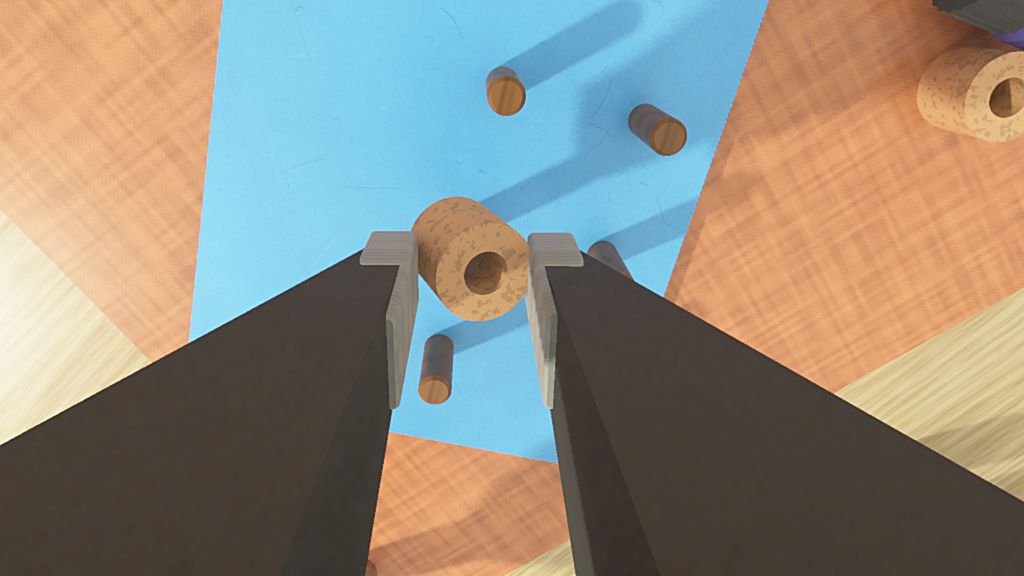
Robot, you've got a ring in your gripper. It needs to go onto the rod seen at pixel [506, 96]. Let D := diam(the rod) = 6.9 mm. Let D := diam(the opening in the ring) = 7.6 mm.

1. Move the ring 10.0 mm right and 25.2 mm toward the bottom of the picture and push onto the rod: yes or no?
No. That move goes the wrong way. Swing the ring's tail end 20.7° left, pivoting on its leading end. Move the ring 10.0 mm right and 25.2 mm toward the top of the picture. Then slide it straight on.

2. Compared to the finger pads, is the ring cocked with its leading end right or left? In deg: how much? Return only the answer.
20.7° left

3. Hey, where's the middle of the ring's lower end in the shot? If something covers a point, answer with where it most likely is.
(452, 241)

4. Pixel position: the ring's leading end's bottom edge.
(453, 284)

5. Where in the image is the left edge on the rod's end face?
(491, 96)

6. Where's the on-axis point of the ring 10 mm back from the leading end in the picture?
(472, 260)

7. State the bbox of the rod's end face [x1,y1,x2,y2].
[491, 80, 522, 112]

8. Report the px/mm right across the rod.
5.7

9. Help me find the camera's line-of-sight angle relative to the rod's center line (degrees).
7.3

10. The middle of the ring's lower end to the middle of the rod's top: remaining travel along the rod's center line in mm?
Can't tell exactly from nearly end-on: probably 1 to 15 mm. A look from the side would help.

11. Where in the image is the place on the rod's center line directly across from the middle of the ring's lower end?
(507, 99)

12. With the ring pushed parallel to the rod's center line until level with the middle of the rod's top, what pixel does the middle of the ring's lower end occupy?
(453, 235)
